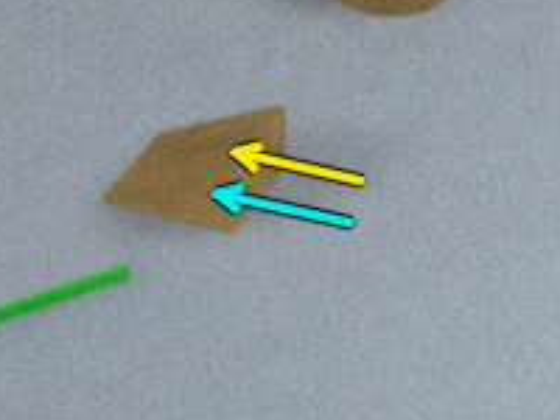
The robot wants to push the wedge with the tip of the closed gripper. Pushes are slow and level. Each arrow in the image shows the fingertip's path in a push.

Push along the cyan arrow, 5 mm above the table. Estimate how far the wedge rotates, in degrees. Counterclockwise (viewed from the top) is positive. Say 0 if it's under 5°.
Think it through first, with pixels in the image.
The push goes from (350, 222) to (217, 193).
In the image, it goes mostly left.
The center of mass is at (212, 167). Projected to the push's height, it's at (212, 176).
The push's line passes below the center of mass.
Pushing left, below the center of mass, turns it clockwise.
Answer: -24
